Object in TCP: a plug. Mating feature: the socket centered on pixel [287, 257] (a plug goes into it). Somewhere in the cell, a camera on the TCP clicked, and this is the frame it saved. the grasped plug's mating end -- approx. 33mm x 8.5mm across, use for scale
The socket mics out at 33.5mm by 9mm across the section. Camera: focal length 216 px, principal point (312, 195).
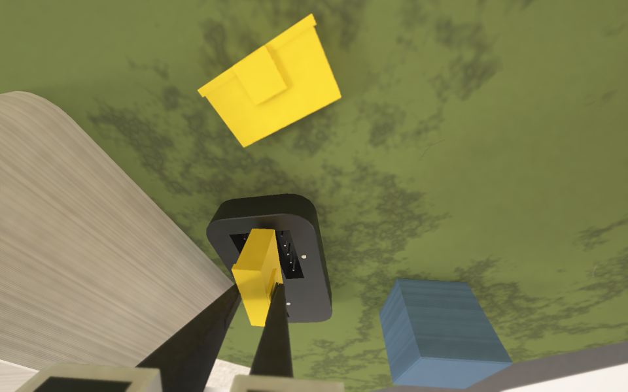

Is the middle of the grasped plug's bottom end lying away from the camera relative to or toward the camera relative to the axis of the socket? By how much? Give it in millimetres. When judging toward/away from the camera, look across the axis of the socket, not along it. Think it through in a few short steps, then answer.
Leading end at (269, 257), socket at (287, 257)
Gap along the axis ≈ 3.1 mm
Pushed straight in, it lands at (270, 251)
Its miss has a component of 2.7 px toward the camera
Scale that way ≈ 1.43 px/mm
Offset = 2.7 / 1.43 = 1.9 mm
Answer: Toward, 1.9 mm
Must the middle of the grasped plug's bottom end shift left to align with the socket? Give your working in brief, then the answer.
Leading end at (269, 257), socket at (287, 257)
Gap along the axis ≈ 3.1 mm
Pushed straight in, it lands at (270, 251)
Its miss has a component of 17.6 px left
Scale that way ≈ 2.32 px/mm
Offset = 17.6 / 2.32 = 7.6 mm
Answer: No
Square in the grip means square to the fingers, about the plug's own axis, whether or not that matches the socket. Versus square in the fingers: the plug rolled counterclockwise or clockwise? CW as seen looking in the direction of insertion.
Counterclockwise
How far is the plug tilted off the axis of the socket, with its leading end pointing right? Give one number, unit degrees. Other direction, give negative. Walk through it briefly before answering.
Leading end at (269, 257)
10 mm back along its center line: (262, 278)
If it were straight, that would be at (264, 279)
The difference has a component of 1.6 px left
At about 2.66 px/mm, that's 1.6 / 2.66 = 0.6 mm
Its rear end leans asin(0.6 / 10) = 3° that way, so its leading end points right
Answer: 3
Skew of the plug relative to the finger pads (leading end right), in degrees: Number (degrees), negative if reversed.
3
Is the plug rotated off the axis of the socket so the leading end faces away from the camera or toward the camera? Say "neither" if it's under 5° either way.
neither
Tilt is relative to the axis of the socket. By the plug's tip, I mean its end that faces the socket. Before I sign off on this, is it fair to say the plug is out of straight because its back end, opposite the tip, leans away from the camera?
No
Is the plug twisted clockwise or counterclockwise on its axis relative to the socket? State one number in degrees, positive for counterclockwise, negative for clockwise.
-7
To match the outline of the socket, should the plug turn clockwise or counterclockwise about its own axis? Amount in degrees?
Counterclockwise, 7°
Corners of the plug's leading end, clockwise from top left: (252, 227), (274, 229), (283, 282), (264, 281)
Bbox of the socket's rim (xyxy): [267, 229, 304, 279]
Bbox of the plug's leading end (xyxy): [252, 227, 283, 282]
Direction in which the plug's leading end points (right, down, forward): [0.09, -0.56, 0.82]
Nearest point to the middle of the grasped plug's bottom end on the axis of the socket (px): (286, 263)
